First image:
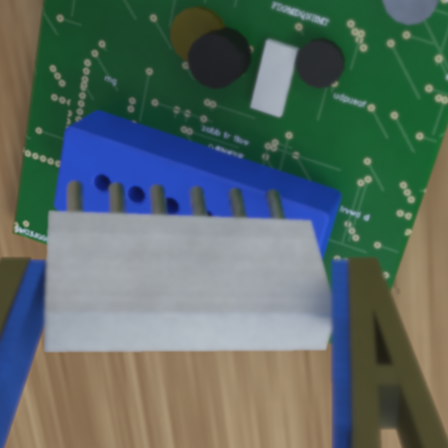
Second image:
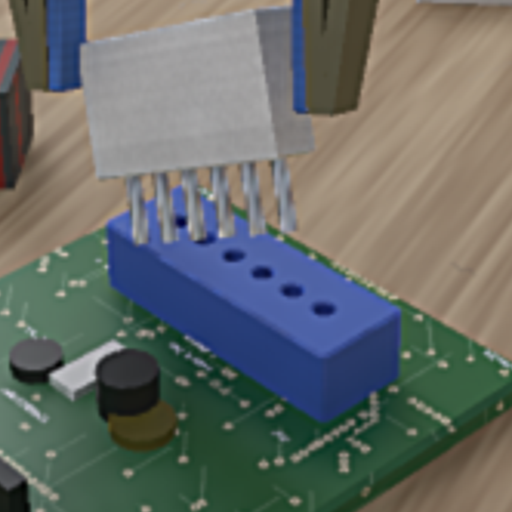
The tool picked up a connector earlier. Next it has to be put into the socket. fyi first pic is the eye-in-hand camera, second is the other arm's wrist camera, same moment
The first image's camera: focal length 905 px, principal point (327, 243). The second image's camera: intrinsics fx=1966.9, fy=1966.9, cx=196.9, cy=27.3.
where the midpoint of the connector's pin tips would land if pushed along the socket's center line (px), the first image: (193, 175)
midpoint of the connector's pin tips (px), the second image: (213, 237)
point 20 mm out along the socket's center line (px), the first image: (129, 271)

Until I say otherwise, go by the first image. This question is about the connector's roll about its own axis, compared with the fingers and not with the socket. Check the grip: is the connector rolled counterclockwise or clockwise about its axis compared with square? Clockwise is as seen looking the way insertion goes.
clockwise
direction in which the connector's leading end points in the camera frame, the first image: [-0.20, -0.67, 0.72]
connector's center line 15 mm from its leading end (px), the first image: (186, 271)
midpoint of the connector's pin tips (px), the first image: (177, 190)
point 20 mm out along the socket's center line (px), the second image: (245, 118)
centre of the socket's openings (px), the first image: (186, 212)
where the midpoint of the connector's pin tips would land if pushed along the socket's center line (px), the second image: (214, 282)

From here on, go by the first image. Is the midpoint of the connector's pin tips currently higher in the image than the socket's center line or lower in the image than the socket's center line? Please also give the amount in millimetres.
5.4 mm higher

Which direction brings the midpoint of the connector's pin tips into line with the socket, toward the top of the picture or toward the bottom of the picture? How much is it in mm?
5.4 mm down

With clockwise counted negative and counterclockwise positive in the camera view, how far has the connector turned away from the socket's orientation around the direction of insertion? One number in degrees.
+3°
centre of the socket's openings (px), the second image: (247, 263)

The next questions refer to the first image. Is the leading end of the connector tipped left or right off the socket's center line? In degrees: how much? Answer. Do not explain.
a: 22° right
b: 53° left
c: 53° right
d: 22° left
d
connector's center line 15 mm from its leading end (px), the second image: (193, 109)

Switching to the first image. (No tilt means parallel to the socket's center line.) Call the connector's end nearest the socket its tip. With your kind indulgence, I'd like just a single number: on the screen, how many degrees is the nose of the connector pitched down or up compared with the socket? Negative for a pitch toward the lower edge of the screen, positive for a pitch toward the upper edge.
+20°

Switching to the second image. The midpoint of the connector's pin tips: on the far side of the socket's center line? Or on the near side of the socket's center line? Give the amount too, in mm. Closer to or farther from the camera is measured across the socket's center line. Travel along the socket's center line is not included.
3.9 mm to the near side
